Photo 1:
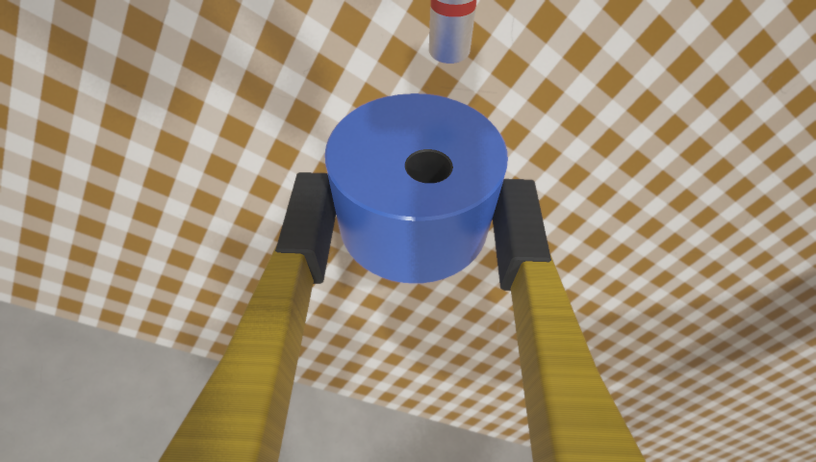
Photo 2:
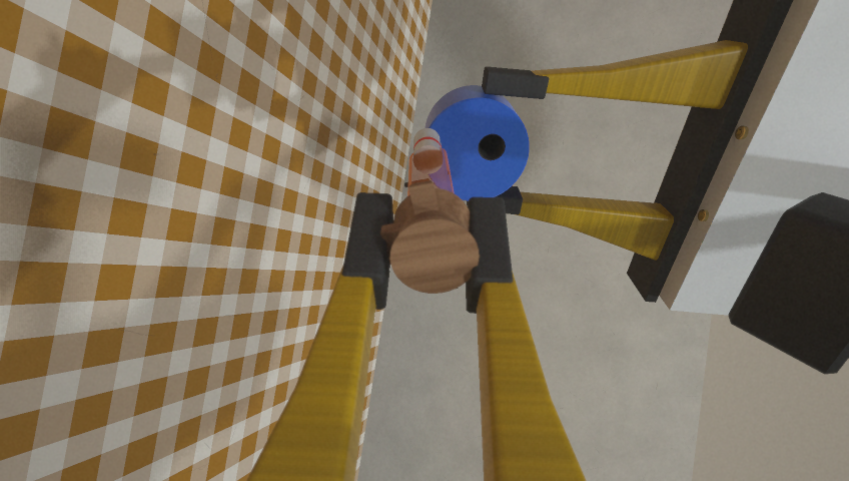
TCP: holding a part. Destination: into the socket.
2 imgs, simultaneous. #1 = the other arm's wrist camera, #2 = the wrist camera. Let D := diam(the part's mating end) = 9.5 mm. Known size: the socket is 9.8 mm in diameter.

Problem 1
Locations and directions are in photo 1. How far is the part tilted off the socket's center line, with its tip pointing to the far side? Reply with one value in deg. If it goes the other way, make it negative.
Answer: 3

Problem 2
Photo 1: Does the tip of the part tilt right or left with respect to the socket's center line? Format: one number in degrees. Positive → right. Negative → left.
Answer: 1

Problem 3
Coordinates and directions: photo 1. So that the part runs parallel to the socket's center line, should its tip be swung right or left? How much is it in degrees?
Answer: left, 1°

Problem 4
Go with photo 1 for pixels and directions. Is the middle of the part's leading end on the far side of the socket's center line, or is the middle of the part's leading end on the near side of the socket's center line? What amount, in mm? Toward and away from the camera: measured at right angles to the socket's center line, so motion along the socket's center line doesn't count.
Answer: far side, 25.2 mm

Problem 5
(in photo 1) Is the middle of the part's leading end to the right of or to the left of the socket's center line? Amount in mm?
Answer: right, 2.3 mm
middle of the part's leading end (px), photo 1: [449, 51]
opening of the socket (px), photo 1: [428, 165]
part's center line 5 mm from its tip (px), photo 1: [450, 30]
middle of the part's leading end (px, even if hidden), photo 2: [426, 140]
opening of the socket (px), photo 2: [491, 147]
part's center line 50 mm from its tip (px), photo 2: [430, 202]
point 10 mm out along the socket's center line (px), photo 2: [494, 155]
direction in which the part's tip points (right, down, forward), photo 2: [-0.02, -0.51, 0.86]
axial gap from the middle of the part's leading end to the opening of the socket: 11.9 mm
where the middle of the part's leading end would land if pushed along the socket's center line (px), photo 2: [427, 131]
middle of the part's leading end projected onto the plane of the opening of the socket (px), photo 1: [444, 96]

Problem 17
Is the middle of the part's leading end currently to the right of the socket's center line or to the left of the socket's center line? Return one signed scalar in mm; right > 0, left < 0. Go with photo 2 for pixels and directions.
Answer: -23.1

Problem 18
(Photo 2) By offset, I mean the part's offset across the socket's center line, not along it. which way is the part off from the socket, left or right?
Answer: left

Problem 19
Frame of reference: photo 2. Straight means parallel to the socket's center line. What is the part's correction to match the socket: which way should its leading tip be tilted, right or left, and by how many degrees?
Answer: Right, 2 degrees
